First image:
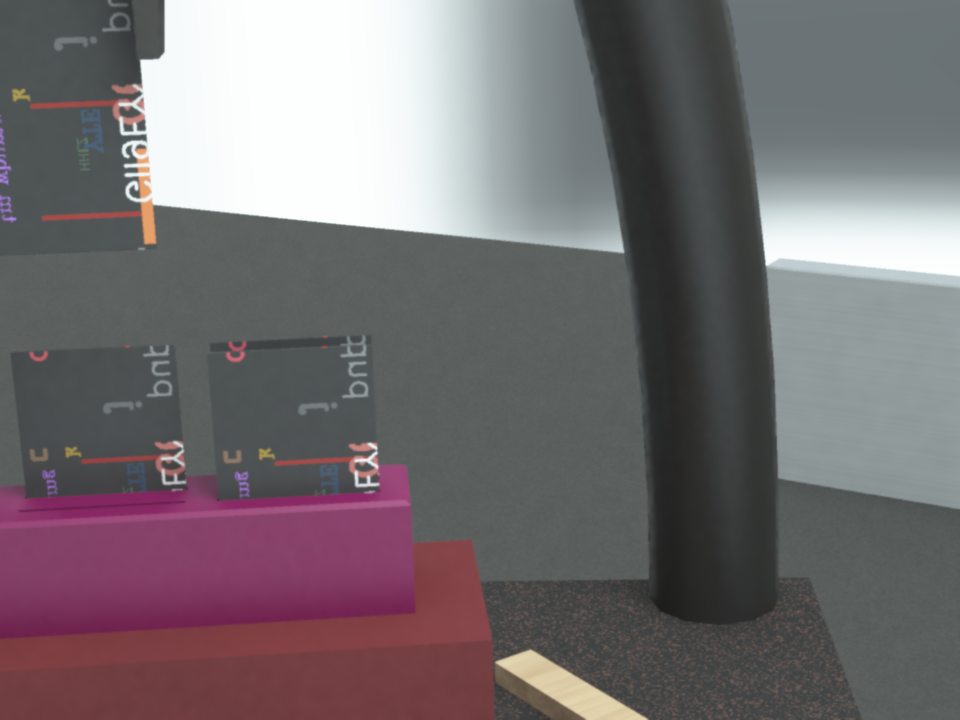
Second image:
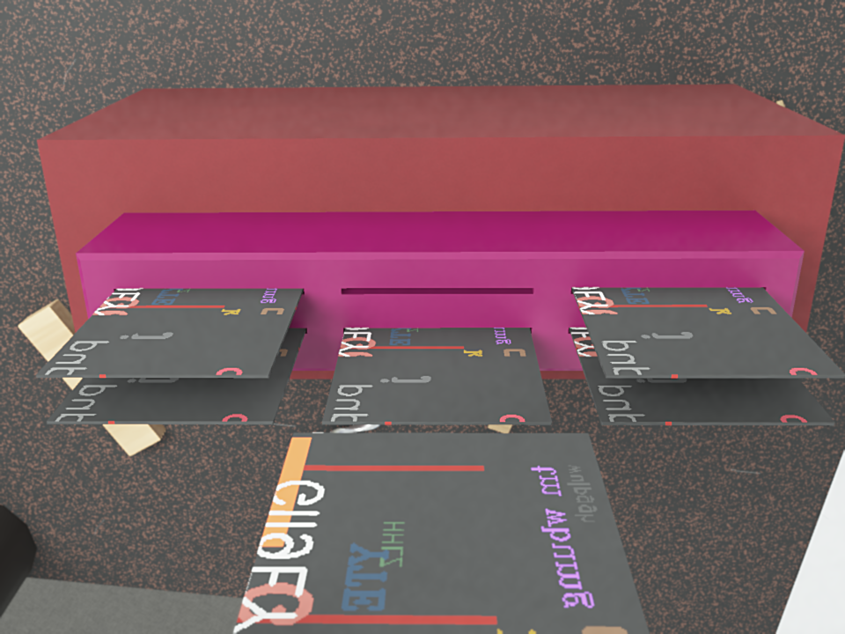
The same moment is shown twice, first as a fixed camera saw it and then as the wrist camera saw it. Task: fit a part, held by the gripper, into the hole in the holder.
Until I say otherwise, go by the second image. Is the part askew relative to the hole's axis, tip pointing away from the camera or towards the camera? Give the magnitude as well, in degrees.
0°

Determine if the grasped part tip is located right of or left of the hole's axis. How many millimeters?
right, 1 mm

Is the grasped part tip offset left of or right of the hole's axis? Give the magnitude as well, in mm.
right, 1 mm

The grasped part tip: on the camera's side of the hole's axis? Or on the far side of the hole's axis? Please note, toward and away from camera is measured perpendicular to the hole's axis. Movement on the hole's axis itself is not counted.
camera's side

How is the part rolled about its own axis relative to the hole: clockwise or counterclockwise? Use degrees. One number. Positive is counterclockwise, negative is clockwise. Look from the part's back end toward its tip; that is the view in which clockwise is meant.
0
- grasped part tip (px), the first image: (69, 252)
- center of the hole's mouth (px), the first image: (102, 506)
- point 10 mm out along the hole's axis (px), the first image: (99, 478)
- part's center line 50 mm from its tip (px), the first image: (53, 93)
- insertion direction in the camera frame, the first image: [0.03, 0.96, 0.29]
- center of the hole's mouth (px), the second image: (437, 291)
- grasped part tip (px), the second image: (440, 434)
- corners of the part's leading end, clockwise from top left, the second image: (301, 432), (580, 432), (580, 436), (301, 436)
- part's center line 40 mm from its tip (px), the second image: (440, 588)
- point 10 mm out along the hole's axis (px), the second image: (437, 304)
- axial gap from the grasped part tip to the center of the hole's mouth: 89 mm
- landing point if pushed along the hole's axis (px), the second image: (440, 264)
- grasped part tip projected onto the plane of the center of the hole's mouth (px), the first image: (96, 515)
